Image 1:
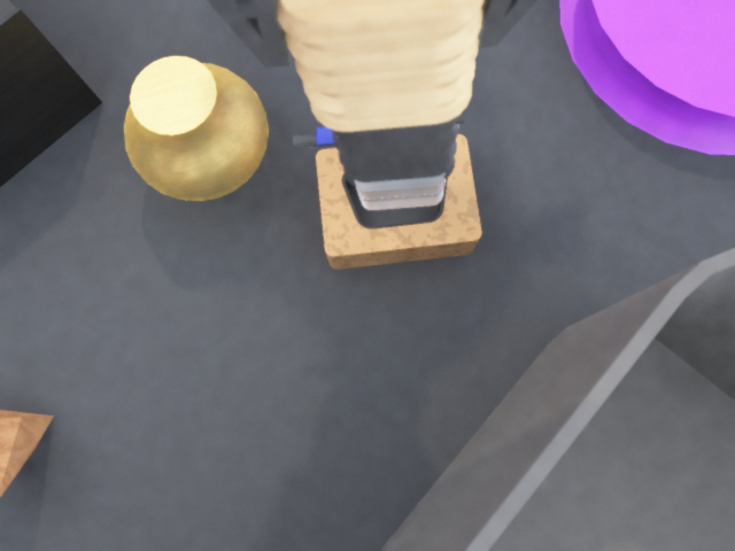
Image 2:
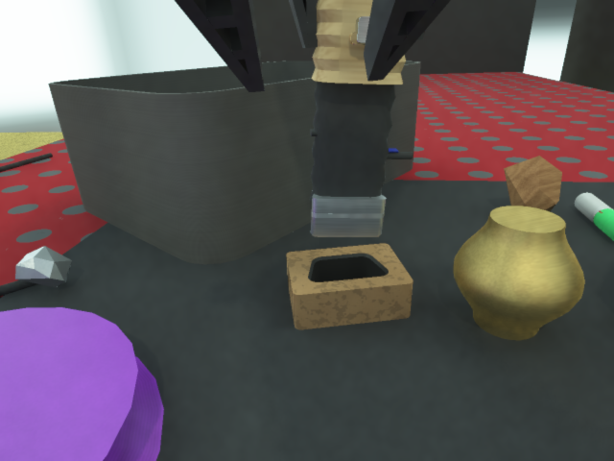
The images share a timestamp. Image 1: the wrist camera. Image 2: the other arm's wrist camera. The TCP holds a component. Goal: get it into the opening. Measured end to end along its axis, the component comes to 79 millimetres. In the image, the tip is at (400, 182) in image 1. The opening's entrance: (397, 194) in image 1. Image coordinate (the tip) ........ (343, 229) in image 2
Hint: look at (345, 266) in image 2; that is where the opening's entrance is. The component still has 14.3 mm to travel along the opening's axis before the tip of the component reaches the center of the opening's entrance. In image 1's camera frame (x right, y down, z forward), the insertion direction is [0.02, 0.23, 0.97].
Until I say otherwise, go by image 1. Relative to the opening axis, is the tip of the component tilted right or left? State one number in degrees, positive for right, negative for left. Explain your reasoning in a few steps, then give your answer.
Tip at (400, 182)
50 mm back along its center line: (389, 75)
If it were straight, that would be at (410, 73)
The difference has a component of 20.9 px left
At about 5.86 px/mm, that's 20.9 / 5.86 = 3.6 mm
Its rear end leans asin(3.6 / 50) = 4° that way, so its tip points right
So: +4

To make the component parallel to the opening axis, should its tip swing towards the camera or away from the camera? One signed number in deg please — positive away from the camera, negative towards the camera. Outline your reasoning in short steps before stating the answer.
If it were straight, the component would be seen about 22° from end-on
It's seen about 21° from end-on
Its rear end leans 22 - 21 = 1° towards the camera, so its tip points away from the camera
So: -1

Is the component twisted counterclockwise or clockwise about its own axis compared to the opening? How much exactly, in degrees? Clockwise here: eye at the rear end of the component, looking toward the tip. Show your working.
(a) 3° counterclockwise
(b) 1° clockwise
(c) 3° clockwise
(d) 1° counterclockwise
Across its tip, its midline runs from (353, 186) to (448, 178)
Matched to the opening, that would run from (354, 189) to (448, 176)
So it's rolled about 3° clockwise
So: c

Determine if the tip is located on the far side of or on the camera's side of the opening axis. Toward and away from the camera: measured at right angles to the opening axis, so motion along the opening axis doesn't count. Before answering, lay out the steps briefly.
Image 1: tip at (400, 182), opening at (397, 194)
Image 2: tip at (343, 229), opening at (345, 266)
Let g be the gap along the axis, d the offset away from image 1's camera, and s the offset to the right in image 1
s ≈ 0.7 mm
In image 1 it looks 2.9 mm out along the axis: 0.35 g + 0.94 d - 0.01 s = 2.9
In image 2 it looks 13.6 mm out along the axis: 0.86 g - 0.51 d - 0.01 s = 13.6
Solving: g = 14.5 mm, d = -2.3 mm
So: Camera's side
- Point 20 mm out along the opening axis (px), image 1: (399, 164)
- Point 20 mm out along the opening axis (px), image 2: (345, 217)
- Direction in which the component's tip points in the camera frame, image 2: [-0.04, 0.91, 0.42]
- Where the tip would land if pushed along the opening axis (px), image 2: (343, 263)
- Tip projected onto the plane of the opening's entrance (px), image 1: (399, 202)

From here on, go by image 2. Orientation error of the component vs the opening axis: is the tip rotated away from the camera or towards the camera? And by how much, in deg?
Towards, 1°

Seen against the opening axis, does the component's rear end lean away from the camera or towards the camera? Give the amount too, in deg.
Away, 1°

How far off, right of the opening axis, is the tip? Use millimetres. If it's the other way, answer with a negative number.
-0.7

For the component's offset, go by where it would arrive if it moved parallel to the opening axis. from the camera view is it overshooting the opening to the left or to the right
to the left
